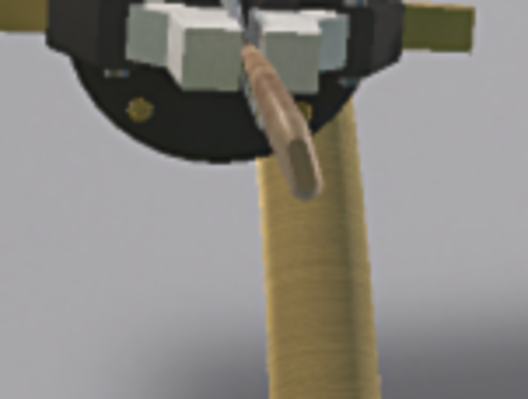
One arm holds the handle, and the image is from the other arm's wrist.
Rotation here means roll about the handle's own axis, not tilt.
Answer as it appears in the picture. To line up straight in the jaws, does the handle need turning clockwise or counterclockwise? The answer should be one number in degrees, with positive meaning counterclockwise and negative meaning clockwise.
-19.2
